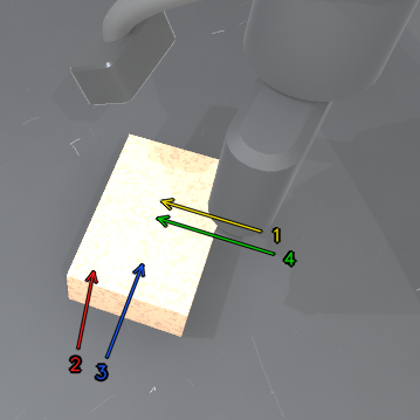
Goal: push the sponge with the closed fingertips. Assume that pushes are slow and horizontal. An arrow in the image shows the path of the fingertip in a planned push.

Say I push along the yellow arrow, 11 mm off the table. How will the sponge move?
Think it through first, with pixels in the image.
The push goes from (260, 231) to (162, 201).
In the image, it goes mostly left.
The center of mass is at (154, 230).
The push's line passes above the center of mass.
Pushing left, above the center of mass, turns it counterclockwise.
Answer: It slides, and turns counterclockwise by about 25° (seen from above).
